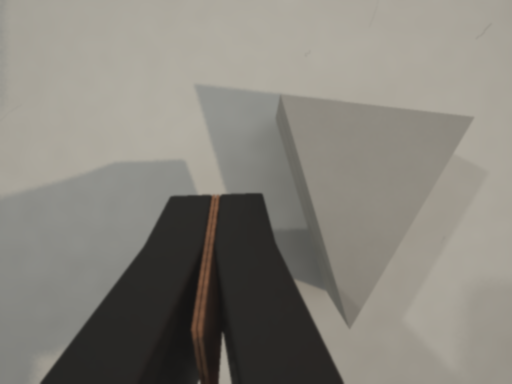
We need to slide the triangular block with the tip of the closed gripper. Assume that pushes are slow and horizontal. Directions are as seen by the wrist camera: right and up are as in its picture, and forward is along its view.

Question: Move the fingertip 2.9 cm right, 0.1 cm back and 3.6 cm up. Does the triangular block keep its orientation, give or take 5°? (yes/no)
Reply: no
